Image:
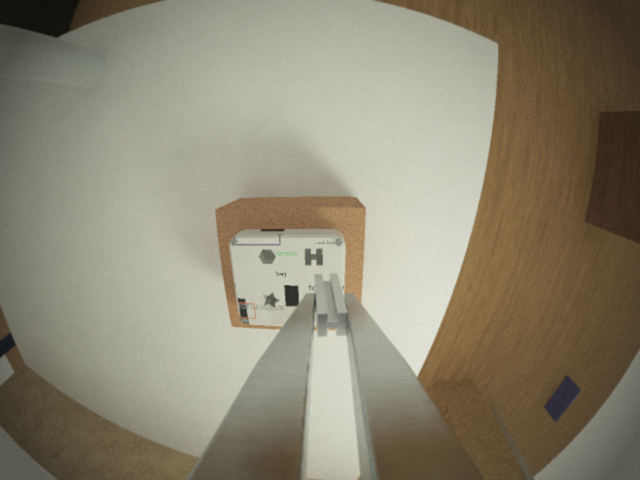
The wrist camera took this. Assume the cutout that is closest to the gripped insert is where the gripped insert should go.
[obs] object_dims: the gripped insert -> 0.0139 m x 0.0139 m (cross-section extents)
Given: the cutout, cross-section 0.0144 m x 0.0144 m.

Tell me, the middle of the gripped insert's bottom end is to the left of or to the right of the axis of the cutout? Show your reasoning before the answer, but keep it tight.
Tip at (325, 283), cutout at (313, 256)
Gap along the axis ≈ 52.6 mm
Pushed straight in, it lands at (325, 254)
Its miss has a component of 11.9 px right
Scale that way ≈ 1.26 px/mm
Offset = 11.9 / 1.26 = 9.4 mm
Final answer: Right
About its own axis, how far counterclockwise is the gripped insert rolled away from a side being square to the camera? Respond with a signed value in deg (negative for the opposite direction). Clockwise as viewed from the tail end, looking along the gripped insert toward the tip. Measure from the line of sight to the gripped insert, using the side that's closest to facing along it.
-8
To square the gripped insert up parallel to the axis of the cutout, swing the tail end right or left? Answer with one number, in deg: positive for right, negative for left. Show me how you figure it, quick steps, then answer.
Tip at (325, 283)
30 mm back along its center line: (329, 309)
If it were straight, that would be at (326, 309)
The difference has a component of 3.7 px right
At about 1.97 px/mm, that's 3.7 / 1.97 = 1.9 mm
Its tail end leans asin(1.9 / 30) = 4° that way, so its tip points left
Final answer: -4
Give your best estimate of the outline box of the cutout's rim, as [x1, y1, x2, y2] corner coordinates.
[304, 248, 322, 265]
